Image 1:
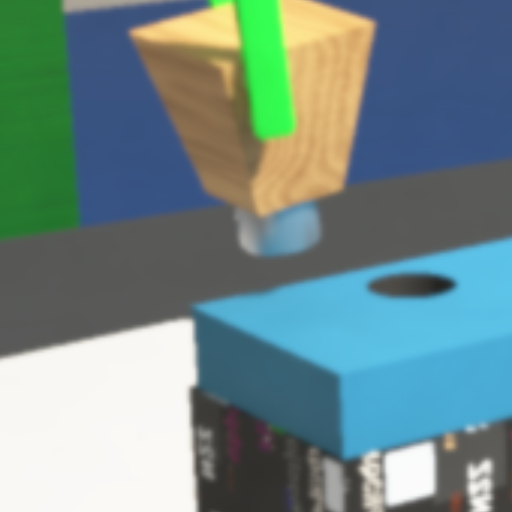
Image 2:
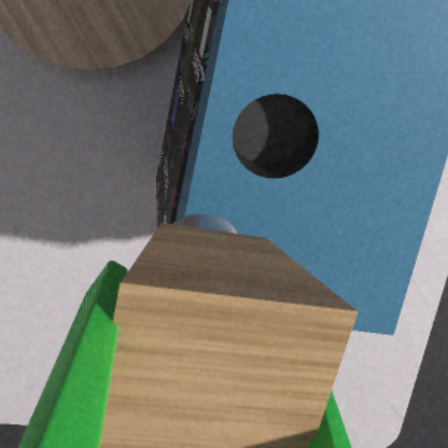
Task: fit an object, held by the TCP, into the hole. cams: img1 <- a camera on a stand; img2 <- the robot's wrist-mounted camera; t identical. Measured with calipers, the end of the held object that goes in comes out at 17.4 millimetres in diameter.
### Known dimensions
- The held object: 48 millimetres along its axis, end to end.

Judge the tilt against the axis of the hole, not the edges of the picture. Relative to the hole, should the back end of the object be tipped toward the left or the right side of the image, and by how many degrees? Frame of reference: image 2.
Toward the right side, 2 degrees
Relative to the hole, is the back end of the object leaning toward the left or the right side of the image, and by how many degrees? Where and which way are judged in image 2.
Toward the left side, 2 degrees
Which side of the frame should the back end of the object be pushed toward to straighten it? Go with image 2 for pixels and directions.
Right
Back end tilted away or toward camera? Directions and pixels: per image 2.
away
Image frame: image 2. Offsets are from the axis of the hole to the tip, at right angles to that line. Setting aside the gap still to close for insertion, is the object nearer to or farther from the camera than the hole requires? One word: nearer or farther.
farther
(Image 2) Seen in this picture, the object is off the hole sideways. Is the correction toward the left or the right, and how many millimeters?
Toward the right, 23.4 mm
